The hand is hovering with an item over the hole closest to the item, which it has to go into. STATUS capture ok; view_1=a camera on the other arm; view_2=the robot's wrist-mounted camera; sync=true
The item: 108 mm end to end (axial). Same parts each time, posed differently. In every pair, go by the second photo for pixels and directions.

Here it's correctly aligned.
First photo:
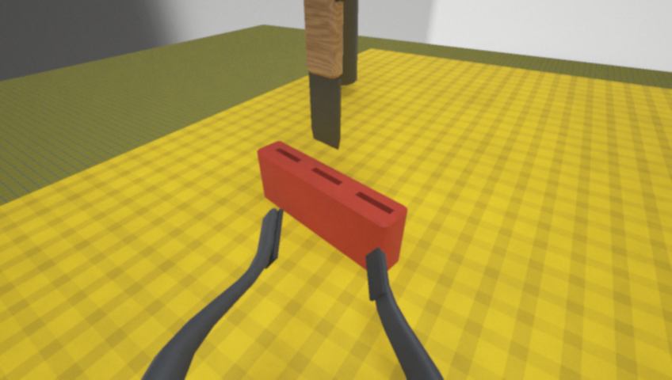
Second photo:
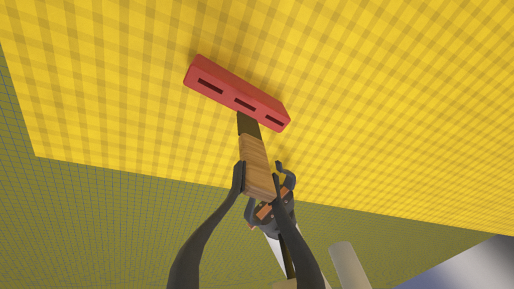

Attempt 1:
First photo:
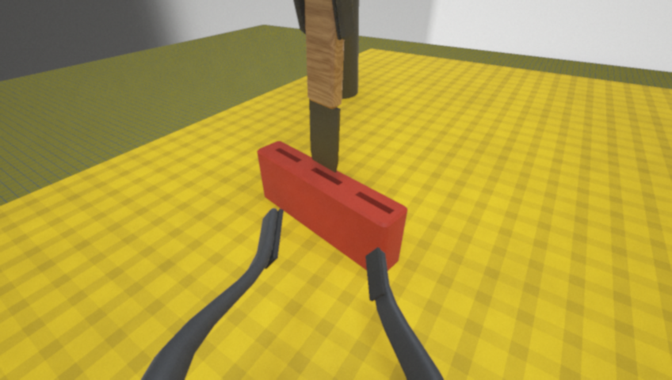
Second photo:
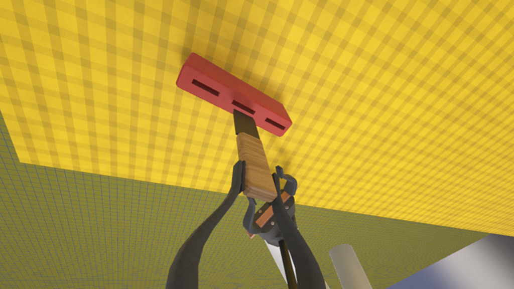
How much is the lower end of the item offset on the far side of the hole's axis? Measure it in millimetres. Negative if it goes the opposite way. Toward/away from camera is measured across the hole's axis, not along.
1.9
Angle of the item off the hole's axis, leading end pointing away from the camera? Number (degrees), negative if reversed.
-1
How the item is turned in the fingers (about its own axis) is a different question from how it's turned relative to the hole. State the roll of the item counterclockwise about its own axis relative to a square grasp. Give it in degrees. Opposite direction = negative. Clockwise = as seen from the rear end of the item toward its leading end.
0
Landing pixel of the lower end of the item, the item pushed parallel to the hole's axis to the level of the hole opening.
[242, 109]
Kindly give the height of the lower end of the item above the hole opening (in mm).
9.9 mm

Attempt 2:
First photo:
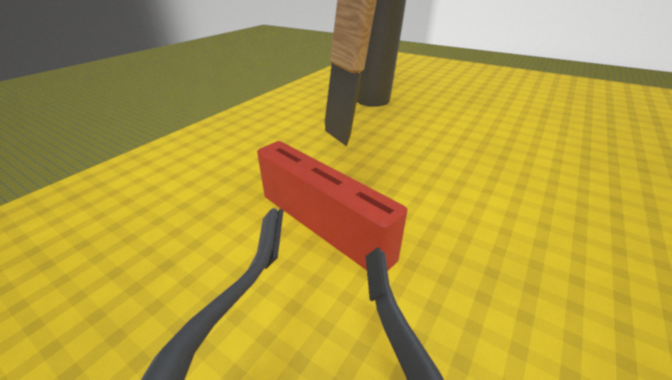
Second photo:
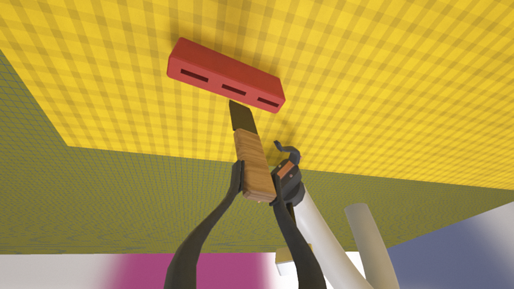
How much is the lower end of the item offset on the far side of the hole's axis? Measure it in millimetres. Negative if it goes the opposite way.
-2.9
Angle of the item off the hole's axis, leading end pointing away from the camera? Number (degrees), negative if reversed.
3
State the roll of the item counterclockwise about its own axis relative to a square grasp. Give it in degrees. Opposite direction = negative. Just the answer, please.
0
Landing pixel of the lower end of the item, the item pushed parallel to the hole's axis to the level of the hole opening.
[239, 88]
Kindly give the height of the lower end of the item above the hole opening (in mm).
30.4 mm

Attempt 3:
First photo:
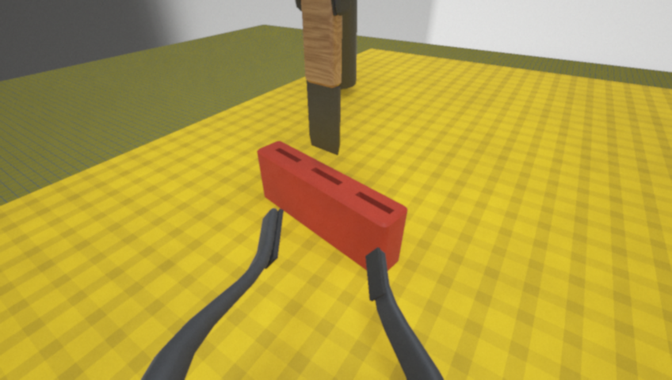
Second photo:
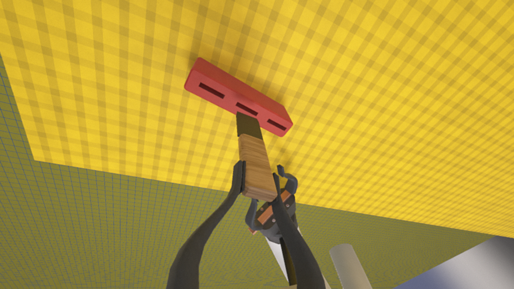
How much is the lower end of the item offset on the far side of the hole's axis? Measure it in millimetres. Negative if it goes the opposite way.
-2.8
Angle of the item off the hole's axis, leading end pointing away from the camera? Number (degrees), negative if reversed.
0
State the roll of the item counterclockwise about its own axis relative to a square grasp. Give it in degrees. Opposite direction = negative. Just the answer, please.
6
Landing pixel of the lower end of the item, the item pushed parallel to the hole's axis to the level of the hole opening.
[245, 107]
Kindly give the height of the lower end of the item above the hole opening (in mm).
19.9 mm

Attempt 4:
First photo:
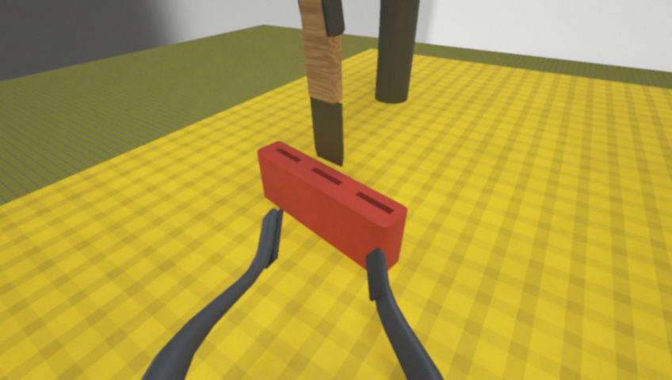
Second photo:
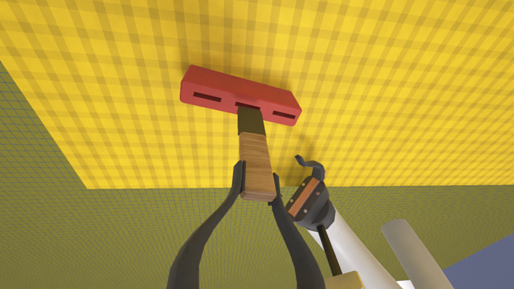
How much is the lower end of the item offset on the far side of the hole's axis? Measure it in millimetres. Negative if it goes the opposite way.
-3.4
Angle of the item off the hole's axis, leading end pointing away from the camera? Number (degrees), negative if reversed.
-3
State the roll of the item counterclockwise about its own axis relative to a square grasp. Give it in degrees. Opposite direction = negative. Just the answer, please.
19
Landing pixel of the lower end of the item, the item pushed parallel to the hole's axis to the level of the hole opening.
[248, 103]
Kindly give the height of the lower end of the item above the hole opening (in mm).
10.9 mm

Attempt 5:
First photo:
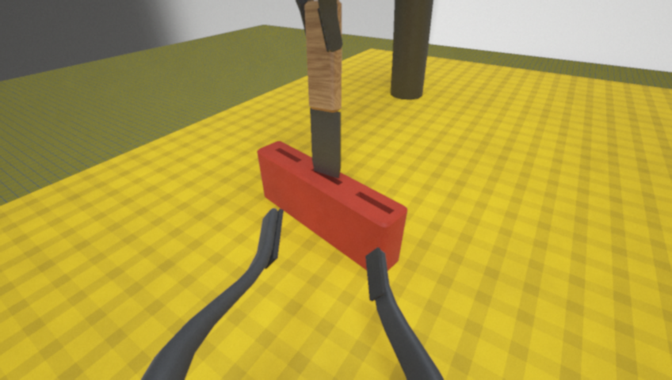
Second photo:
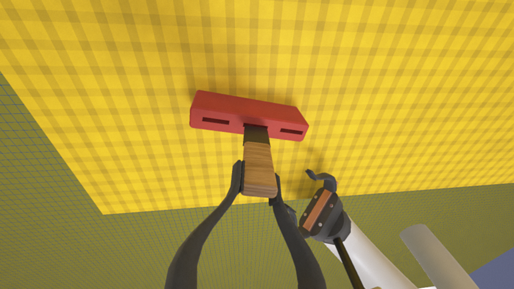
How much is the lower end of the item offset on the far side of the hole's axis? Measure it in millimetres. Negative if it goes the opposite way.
0.0
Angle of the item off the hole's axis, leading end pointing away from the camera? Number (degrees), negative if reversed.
9
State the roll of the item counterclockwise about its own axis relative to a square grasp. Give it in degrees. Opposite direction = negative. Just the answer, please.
24
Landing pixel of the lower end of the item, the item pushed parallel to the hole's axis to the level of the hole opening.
[255, 126]
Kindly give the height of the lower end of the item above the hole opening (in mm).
1.6 mm
